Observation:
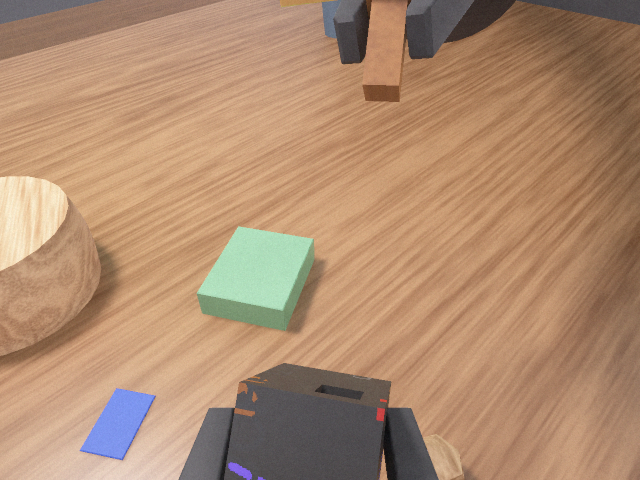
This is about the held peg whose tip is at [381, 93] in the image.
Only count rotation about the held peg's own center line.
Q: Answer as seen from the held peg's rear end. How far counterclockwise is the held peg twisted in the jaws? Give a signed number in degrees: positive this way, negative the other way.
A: +11

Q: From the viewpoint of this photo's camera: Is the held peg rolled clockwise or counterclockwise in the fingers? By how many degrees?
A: 11° clockwise

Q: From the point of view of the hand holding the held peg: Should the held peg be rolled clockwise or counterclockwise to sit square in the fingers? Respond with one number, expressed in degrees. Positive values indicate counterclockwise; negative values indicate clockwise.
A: -11

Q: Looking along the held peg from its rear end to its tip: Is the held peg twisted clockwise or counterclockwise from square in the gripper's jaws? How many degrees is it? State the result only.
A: 11° counterclockwise
